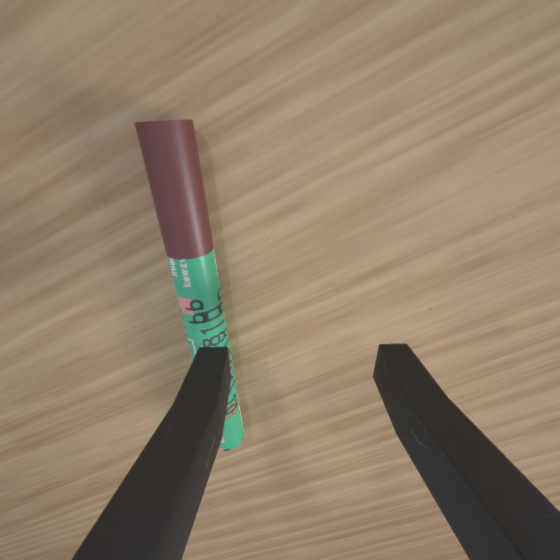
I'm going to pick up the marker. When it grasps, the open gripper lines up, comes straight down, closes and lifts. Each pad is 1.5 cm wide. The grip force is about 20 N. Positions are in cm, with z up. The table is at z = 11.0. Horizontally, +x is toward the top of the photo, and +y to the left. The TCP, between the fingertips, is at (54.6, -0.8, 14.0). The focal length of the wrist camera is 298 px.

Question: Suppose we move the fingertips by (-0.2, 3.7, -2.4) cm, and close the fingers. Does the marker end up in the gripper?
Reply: Yes

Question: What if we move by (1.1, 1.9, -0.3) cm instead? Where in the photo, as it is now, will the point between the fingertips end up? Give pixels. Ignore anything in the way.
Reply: (244, 332)

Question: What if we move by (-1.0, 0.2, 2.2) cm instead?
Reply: (303, 444)

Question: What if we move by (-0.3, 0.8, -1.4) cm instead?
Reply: (279, 342)
